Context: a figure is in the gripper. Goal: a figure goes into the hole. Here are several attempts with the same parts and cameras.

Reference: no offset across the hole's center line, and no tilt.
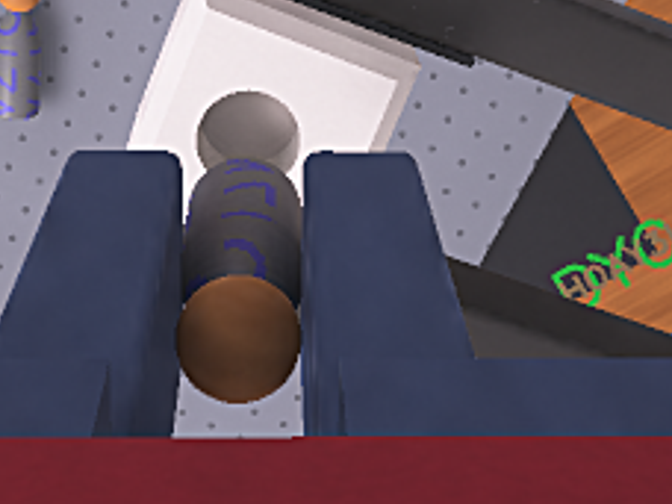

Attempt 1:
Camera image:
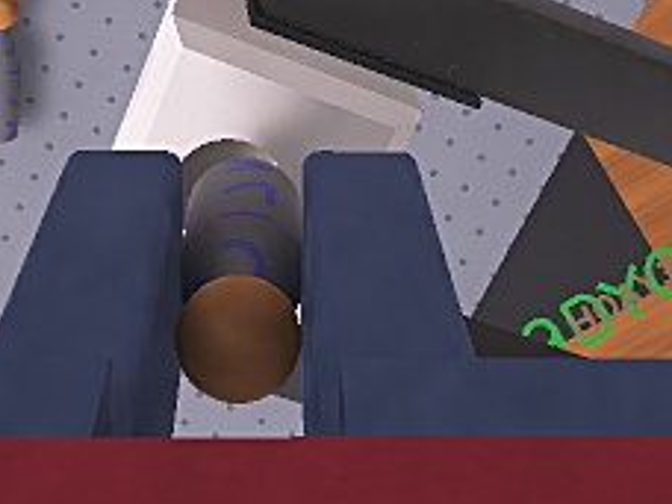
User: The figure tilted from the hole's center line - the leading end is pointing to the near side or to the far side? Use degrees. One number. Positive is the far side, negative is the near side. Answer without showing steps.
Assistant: 0

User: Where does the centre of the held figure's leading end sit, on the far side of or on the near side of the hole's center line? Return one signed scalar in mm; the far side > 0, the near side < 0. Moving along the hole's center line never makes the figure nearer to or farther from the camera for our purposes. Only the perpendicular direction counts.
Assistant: 0
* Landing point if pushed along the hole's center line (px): (245, 197)

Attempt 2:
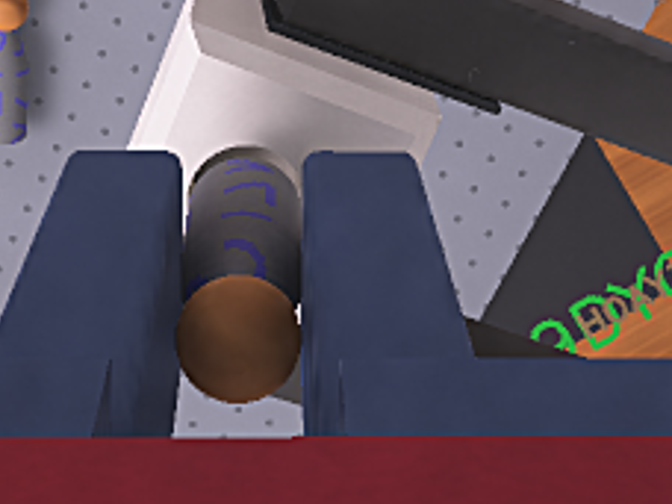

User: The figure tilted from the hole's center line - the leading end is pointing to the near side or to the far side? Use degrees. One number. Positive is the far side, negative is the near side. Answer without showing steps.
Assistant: 0

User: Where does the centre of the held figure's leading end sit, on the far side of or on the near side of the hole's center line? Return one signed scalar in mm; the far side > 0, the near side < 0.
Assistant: 0
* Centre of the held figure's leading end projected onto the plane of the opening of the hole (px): (245, 202)

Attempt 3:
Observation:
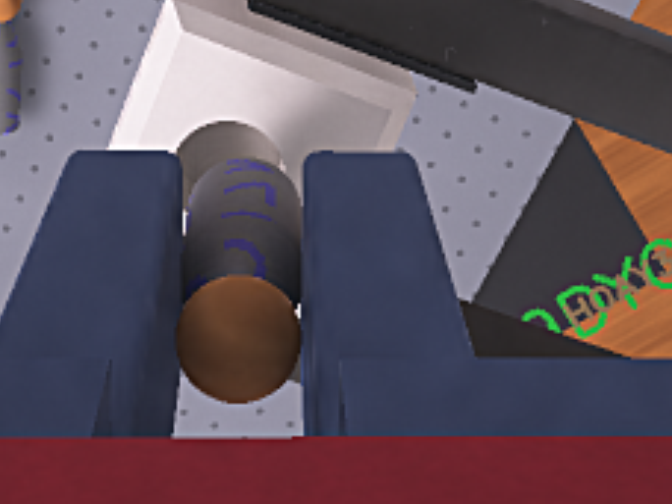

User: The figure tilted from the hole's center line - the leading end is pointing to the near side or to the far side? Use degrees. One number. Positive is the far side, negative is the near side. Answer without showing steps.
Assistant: 0

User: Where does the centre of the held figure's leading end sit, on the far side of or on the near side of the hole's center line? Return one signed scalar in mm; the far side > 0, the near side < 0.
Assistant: 1
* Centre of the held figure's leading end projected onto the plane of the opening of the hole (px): (246, 187)

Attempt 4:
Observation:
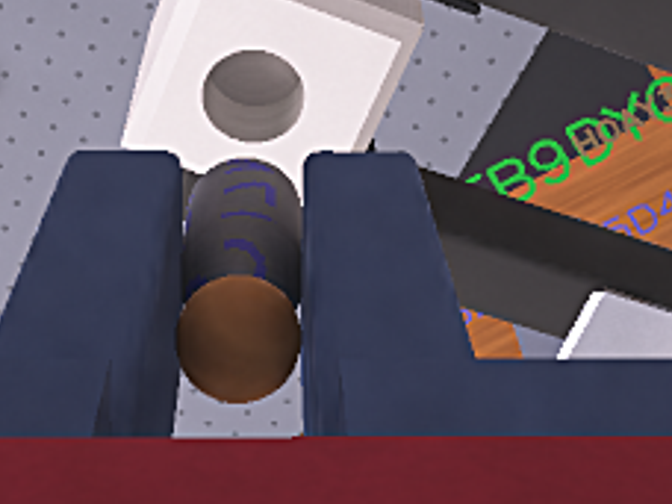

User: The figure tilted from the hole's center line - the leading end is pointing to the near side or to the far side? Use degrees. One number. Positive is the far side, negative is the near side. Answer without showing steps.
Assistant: 9

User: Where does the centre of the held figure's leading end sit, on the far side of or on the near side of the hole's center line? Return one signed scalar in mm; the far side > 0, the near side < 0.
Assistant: 0
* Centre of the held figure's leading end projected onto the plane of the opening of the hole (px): (253, 96)

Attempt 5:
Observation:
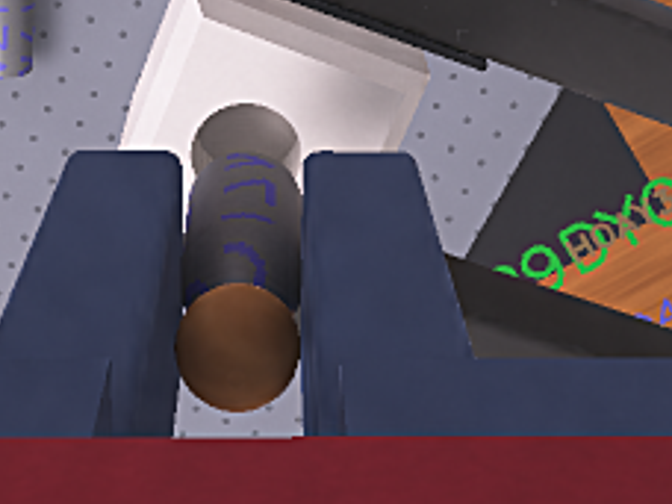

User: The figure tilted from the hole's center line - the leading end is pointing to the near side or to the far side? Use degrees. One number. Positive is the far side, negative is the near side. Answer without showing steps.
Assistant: 1

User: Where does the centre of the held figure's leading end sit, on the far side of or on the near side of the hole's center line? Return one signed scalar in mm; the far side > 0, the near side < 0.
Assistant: 0
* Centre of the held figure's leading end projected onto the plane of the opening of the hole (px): (247, 156)

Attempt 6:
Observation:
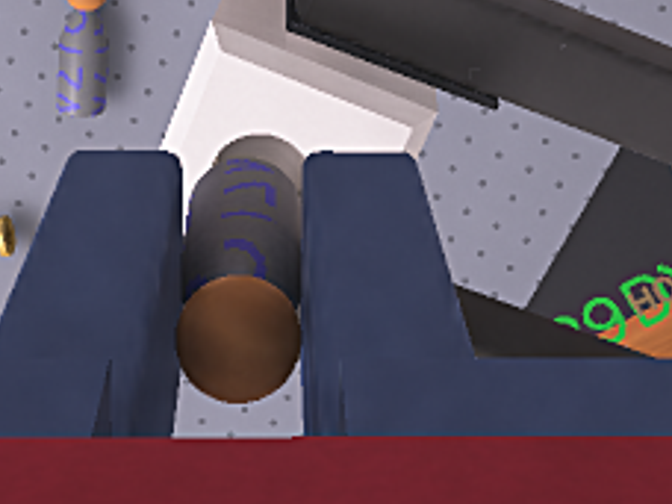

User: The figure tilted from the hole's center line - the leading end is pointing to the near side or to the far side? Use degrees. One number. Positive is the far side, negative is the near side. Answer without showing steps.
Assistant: 2

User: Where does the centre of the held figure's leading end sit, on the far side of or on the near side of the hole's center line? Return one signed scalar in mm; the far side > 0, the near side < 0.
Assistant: -5
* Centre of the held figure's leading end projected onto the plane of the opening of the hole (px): (261, 145)

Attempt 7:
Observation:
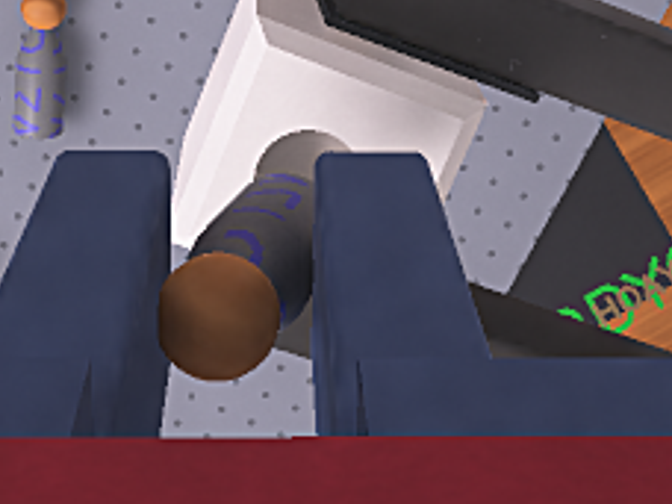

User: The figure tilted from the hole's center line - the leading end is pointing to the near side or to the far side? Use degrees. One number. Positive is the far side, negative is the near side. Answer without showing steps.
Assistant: 7

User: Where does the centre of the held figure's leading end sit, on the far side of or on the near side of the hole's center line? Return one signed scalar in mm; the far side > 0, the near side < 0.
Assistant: -1
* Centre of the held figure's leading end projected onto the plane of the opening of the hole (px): (283, 177)
